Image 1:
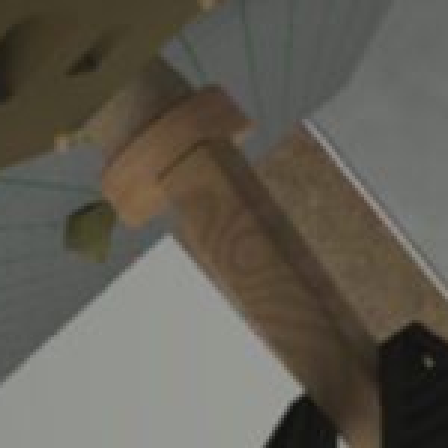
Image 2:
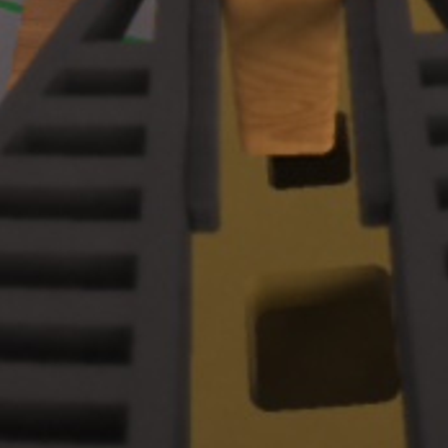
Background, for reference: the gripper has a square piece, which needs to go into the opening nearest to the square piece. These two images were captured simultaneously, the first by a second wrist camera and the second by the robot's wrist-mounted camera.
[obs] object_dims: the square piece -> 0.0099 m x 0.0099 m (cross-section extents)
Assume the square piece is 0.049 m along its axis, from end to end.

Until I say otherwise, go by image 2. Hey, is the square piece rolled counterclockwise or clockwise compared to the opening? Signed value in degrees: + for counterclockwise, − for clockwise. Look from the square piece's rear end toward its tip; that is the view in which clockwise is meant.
-2

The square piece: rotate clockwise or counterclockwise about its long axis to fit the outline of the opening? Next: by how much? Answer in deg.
2° counterclockwise
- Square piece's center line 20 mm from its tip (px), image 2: (283, 45)
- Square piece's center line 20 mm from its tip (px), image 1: (274, 272)
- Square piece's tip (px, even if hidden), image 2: (285, 113)

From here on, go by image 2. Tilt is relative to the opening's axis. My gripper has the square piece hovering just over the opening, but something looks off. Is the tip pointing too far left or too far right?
Too far left.

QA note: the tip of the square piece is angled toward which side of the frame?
Left
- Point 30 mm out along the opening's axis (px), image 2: (293, 43)
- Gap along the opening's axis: 21.1 mm
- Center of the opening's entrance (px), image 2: (307, 148)
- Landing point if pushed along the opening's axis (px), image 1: (96, 43)
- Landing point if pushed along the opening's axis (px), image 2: (296, 179)
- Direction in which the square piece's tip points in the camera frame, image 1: [-0.58, -0.80, -0.14]
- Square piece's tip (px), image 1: (190, 156)
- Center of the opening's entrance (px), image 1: (102, 49)

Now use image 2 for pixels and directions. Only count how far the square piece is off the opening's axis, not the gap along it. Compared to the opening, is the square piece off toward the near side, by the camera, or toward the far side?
Toward the near side, 4.0 mm.

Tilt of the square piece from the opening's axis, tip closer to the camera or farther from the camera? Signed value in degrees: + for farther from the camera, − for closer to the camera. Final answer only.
4

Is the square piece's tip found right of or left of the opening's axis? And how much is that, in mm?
1.9 mm left

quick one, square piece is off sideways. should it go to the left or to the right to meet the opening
to the right

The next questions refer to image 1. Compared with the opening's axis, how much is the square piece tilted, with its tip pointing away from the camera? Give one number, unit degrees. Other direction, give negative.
3

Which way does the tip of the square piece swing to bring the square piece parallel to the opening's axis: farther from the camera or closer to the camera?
Closer
